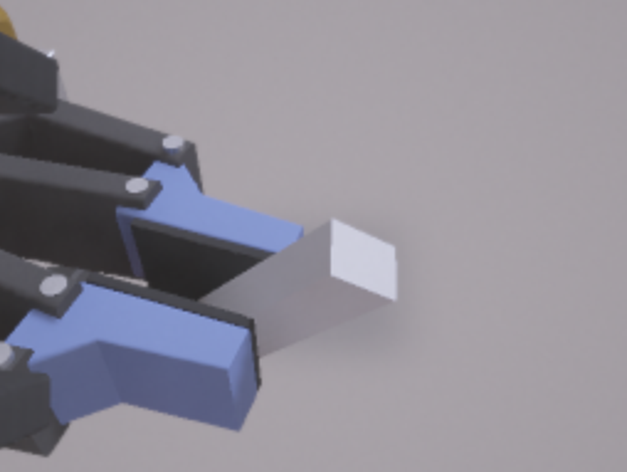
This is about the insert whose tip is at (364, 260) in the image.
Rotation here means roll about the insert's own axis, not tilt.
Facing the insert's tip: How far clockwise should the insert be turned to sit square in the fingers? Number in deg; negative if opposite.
+22
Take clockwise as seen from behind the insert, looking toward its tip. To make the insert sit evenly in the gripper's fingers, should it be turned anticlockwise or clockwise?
anticlockwise
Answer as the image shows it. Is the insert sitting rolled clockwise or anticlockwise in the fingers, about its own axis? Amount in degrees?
anticlockwise, 22 degrees
